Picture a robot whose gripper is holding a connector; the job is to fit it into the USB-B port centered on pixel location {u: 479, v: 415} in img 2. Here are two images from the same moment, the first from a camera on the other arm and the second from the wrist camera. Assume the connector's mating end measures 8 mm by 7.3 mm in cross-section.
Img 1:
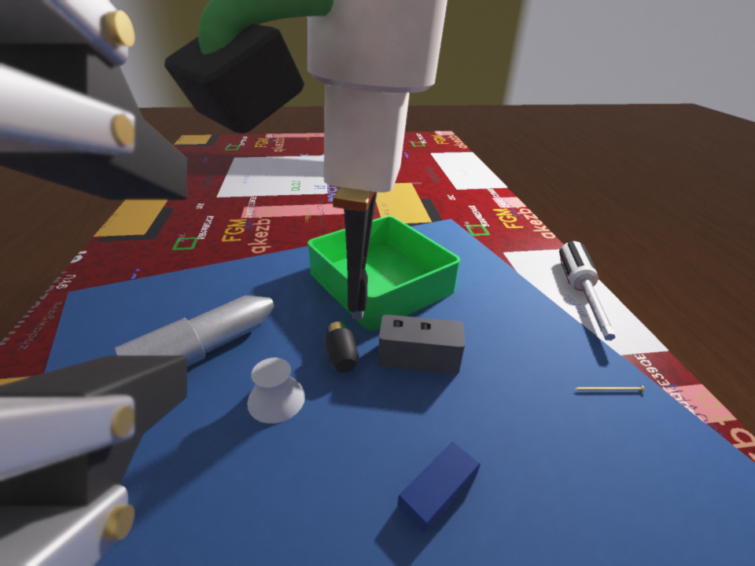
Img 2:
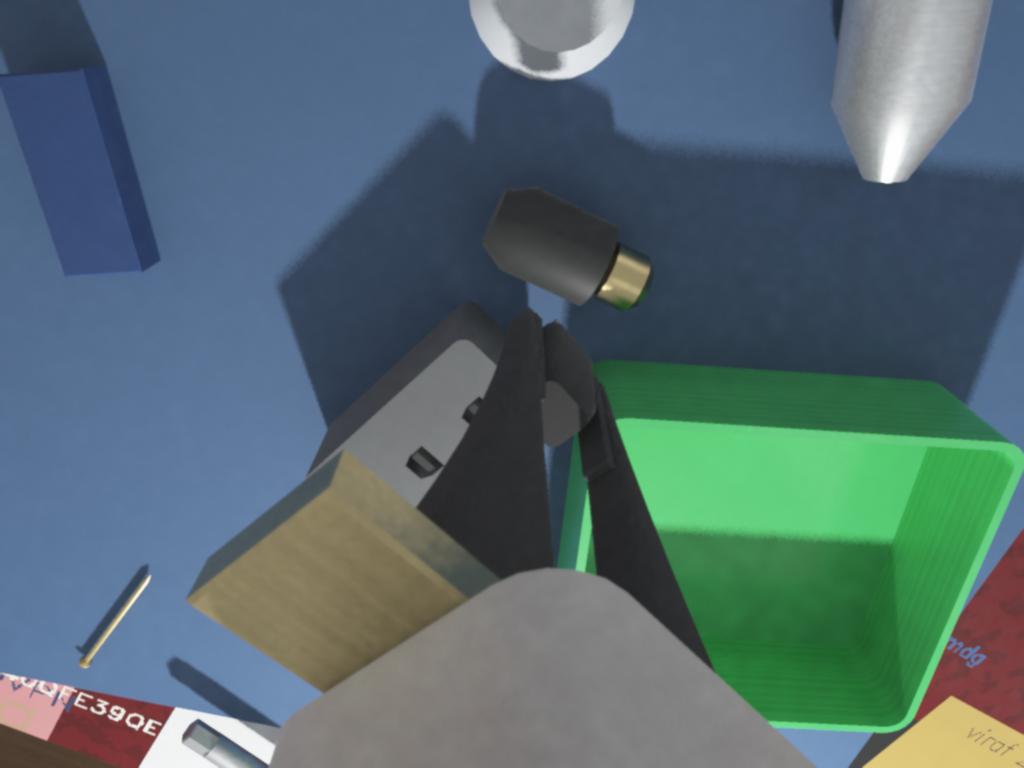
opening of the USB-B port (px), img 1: (398, 323)
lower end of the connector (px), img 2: (555, 339)
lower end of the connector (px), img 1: (358, 315)
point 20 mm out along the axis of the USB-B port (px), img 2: (476, 455)
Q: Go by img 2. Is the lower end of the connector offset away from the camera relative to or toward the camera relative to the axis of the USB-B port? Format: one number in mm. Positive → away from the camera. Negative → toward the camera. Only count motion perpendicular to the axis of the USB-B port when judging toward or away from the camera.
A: -24.5
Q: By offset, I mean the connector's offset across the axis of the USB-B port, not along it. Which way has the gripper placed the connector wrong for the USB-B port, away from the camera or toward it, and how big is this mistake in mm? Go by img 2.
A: Toward the camera, 24.5 mm.
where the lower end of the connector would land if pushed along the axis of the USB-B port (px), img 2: (553, 326)
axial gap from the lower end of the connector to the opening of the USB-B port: 8.6 mm
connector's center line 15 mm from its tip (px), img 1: (358, 301)
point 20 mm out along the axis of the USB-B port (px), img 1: (399, 303)
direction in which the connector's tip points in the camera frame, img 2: [0.07, -0.38, 0.92]
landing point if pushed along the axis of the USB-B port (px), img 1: (358, 324)
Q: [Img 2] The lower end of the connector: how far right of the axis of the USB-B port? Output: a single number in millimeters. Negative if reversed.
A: 19.1
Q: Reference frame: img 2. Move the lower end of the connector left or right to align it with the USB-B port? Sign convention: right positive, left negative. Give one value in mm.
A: -19.1
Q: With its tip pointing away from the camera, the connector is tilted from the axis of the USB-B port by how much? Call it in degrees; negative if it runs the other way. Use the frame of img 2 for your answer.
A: 3
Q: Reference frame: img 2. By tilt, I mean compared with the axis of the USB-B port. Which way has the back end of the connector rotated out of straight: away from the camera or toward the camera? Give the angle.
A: Toward the camera, 3°
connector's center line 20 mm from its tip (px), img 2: (553, 370)
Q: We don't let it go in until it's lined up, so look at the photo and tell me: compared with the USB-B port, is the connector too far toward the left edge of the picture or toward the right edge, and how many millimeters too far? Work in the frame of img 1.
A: Toward the left edge, 31.0 mm
